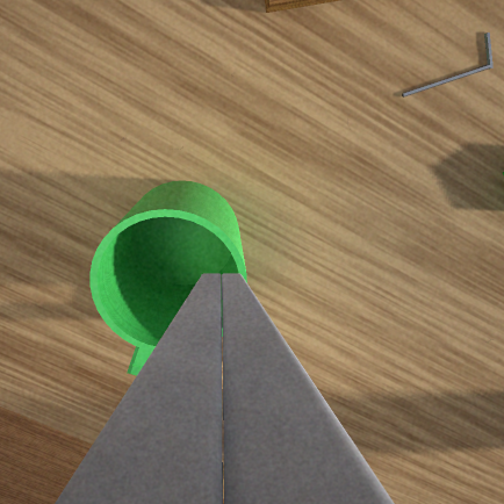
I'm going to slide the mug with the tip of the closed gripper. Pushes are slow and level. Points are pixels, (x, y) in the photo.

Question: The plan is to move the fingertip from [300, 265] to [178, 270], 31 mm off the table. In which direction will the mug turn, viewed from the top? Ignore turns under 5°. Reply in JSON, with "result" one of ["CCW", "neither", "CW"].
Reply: {"result": "CW"}
